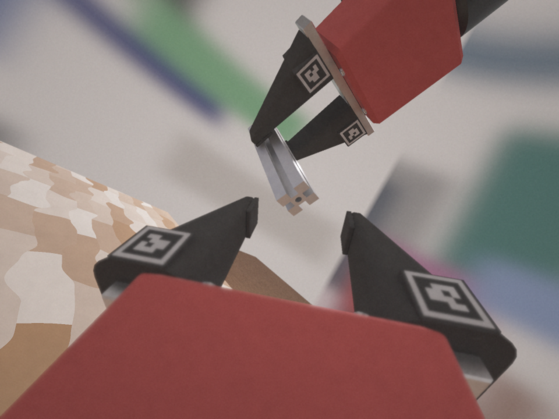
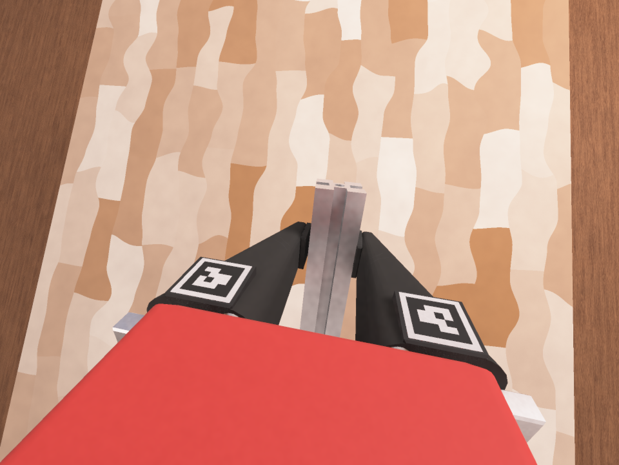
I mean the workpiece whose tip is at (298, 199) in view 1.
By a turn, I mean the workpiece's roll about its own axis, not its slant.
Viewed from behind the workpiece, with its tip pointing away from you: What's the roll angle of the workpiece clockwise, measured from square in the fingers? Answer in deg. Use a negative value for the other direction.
-5
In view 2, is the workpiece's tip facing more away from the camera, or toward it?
Away
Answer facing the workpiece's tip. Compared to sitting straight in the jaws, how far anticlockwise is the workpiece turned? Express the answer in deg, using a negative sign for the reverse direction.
-5
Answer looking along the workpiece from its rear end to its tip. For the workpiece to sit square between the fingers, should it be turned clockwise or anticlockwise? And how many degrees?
Clockwise, 5 deg
